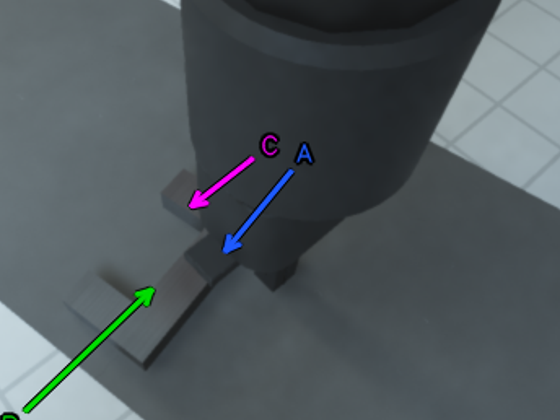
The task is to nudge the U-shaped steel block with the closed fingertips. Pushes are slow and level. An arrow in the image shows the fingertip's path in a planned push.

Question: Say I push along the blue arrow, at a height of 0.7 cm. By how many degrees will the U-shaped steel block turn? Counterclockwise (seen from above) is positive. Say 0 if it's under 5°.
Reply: -12
